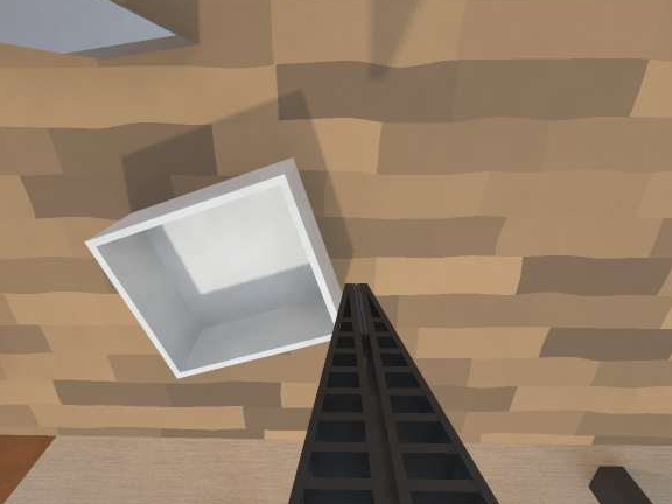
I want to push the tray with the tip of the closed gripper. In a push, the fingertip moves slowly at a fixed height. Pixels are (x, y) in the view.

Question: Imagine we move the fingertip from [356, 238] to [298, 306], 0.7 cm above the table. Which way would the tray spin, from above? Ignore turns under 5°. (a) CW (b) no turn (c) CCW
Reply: a
